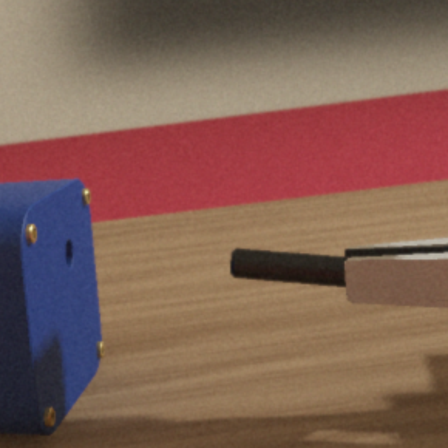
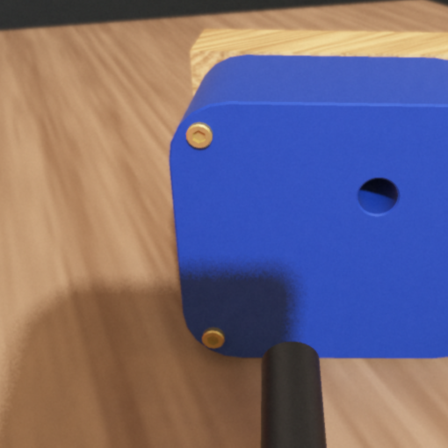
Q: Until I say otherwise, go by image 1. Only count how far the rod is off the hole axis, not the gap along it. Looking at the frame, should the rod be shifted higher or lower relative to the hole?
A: Higher
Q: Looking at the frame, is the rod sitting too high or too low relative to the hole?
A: Too low
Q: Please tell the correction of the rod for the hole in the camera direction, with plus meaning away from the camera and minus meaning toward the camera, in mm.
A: +13.3 mm
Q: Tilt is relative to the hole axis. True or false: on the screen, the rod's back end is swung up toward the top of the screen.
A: False
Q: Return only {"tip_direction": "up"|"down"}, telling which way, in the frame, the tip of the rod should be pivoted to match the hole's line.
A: {"tip_direction": "down"}
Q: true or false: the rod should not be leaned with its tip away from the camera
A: false
